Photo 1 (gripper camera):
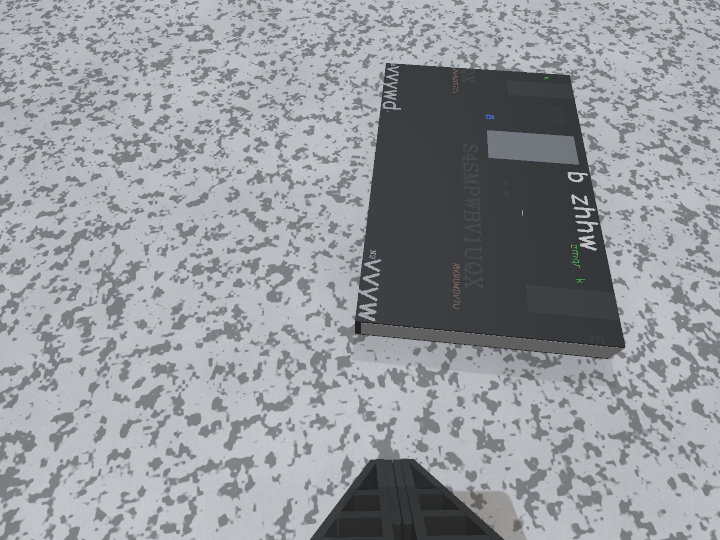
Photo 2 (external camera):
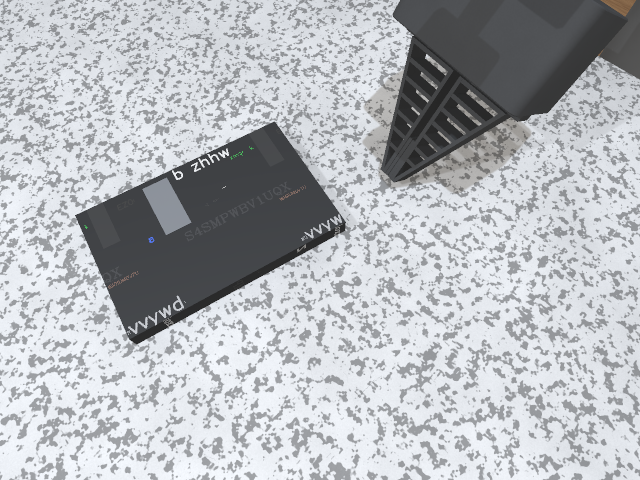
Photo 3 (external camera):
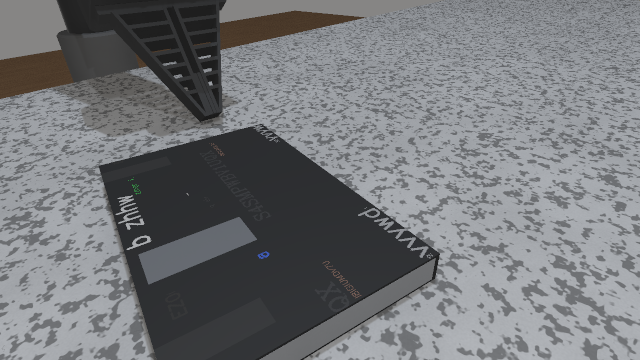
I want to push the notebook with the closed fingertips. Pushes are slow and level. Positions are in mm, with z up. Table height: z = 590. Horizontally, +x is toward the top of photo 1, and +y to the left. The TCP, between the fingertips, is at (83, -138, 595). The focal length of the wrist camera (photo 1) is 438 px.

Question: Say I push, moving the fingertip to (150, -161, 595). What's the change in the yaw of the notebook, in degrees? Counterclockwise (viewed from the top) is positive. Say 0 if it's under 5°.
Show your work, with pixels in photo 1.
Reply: The push goes from (392, 481) to (446, 287).
In photo 1, it goes mostly up.
The center of mass is at (478, 185).
The push's line passes through the center of mass.
Pushing up, through the center of mass, slides it with almost no turn.
Answer: 0
